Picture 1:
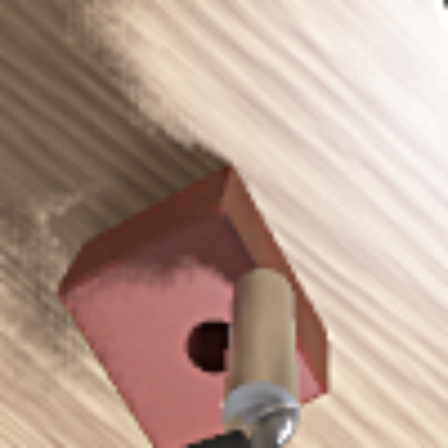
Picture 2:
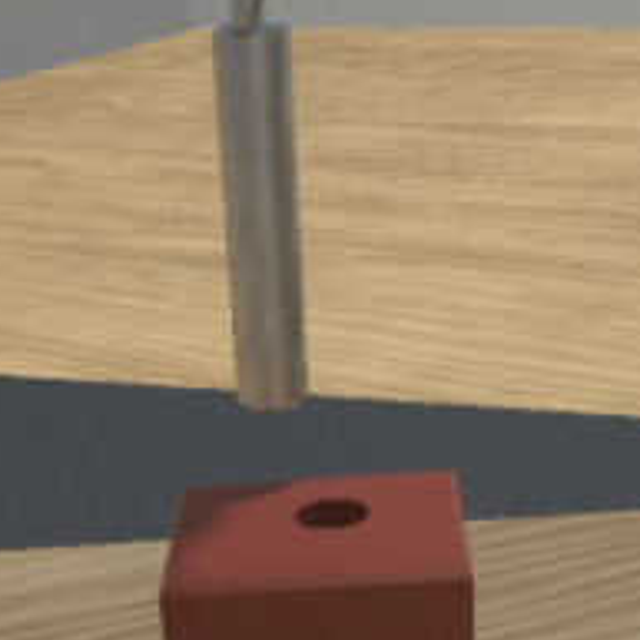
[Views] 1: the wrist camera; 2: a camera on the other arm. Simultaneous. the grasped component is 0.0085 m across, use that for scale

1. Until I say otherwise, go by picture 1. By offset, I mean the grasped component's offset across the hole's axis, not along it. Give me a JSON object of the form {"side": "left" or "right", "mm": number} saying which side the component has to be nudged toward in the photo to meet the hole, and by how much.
{"side": "left", "mm": 6}

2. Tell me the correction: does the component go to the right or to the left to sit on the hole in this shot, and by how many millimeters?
To the left, 6 millimeters

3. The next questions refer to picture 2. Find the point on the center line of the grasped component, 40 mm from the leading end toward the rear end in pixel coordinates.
[251, 34]

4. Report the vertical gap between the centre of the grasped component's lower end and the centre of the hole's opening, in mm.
9 mm

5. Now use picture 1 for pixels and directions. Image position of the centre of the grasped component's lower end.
[262, 296]

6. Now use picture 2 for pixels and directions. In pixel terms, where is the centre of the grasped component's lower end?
[273, 402]

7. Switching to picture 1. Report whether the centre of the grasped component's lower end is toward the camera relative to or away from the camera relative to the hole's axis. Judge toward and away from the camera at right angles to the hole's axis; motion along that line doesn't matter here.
Toward

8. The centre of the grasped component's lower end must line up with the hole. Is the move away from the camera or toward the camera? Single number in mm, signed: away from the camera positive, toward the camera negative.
12

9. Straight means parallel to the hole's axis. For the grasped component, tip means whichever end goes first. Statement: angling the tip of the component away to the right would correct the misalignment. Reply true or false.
true

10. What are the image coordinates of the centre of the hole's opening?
[214, 346]

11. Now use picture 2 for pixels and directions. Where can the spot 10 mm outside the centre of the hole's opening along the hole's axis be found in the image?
[326, 431]

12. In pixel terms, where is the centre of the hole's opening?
[331, 513]

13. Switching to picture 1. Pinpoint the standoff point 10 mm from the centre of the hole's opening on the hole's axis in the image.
[209, 372]

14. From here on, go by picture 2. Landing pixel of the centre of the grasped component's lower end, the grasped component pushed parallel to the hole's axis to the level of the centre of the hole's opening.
[279, 477]

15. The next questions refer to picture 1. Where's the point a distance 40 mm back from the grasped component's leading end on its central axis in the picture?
[260, 416]

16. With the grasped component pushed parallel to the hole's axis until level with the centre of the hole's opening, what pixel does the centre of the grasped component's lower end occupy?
[265, 274]

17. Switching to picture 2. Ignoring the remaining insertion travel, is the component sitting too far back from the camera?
Yes.

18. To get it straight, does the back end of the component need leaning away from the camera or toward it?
Toward the camera
